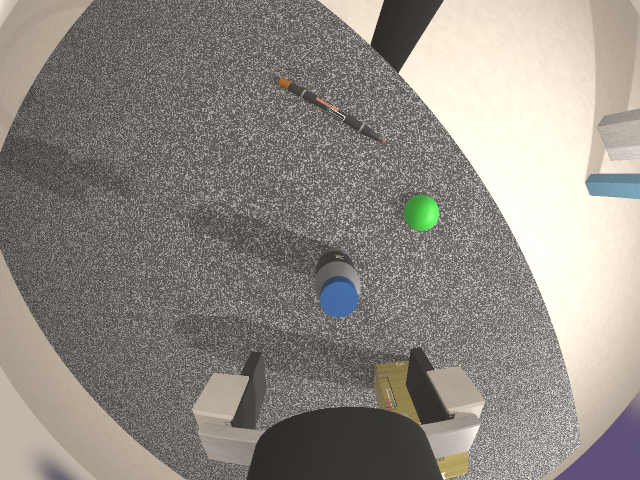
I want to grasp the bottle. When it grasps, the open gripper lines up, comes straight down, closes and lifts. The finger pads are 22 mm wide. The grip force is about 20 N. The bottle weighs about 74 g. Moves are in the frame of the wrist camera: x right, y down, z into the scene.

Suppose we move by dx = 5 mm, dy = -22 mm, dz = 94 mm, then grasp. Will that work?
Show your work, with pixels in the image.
Open fingertips: [292, 290] and [379, 288]
Their height above the table: 84 mm
Way in: clear.
The fingers overlap it by 17 mm from their tips.
Width at the pads: 27 mm
Once gripped, the pads press on it head-on.
Weight: about 74 g
Center of mass: [336, 278], 2 mm horizontally from the middle of where it's gripped
The pads can hold that.
Answer: Yes.

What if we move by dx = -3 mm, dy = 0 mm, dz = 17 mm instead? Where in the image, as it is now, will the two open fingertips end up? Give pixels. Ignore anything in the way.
[265, 356] and [393, 353]

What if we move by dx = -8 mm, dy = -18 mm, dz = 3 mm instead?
[248, 332] and [393, 330]

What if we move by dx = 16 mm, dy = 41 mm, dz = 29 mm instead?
[303, 406] and [412, 400]

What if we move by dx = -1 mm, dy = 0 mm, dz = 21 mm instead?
[269, 353] and [394, 351]

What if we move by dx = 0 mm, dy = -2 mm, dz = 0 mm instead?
[264, 366] and [408, 362]

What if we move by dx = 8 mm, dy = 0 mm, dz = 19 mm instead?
[285, 355] and [411, 350]

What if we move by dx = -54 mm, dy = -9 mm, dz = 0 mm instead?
[164, 343] and [294, 353]

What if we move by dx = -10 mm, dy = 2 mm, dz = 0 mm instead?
[244, 371] and [386, 370]
